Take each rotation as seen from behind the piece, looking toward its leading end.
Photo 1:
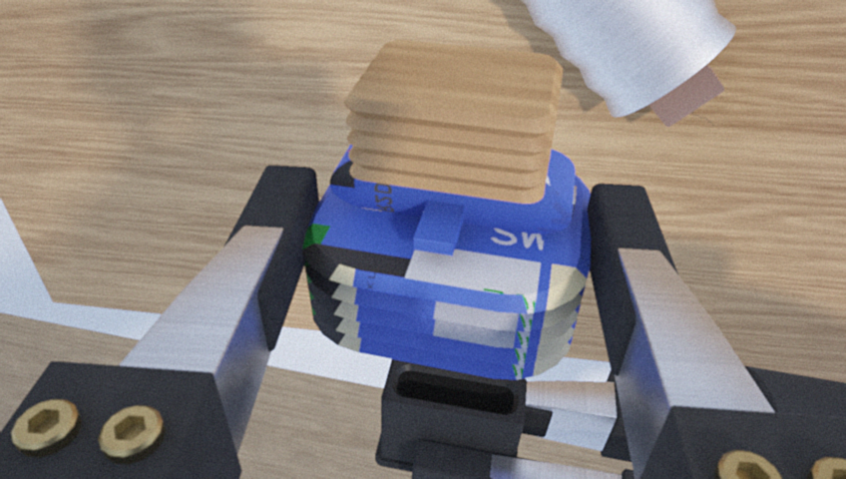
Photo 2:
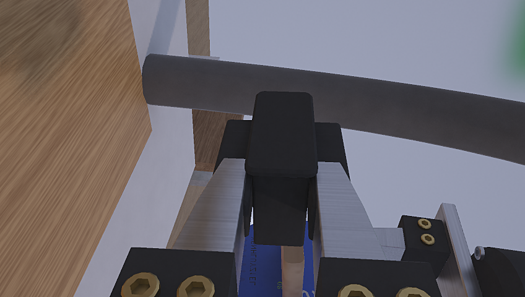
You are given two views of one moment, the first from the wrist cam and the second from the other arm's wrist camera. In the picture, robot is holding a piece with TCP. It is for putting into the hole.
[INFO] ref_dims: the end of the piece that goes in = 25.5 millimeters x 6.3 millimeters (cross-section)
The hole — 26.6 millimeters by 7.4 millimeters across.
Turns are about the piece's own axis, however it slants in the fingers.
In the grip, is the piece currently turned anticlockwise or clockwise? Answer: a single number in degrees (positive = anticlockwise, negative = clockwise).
-8.9
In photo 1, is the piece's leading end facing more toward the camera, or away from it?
Away
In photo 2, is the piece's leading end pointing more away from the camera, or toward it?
Toward
